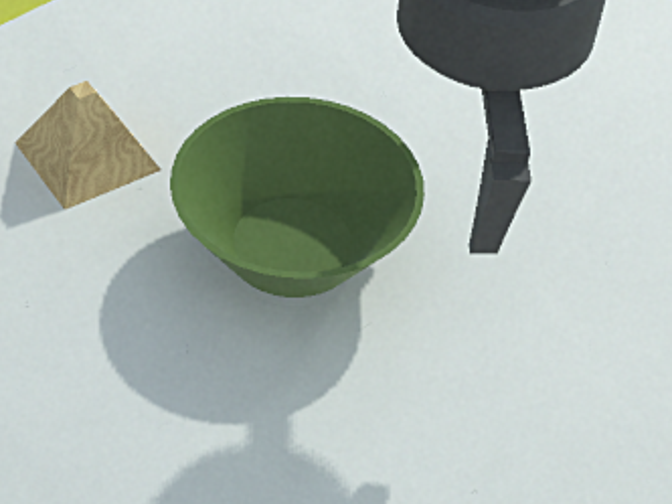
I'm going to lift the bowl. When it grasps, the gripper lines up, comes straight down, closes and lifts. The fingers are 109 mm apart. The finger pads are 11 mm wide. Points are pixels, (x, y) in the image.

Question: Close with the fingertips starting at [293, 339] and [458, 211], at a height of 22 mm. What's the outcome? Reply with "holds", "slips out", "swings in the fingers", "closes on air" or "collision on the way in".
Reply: slips out
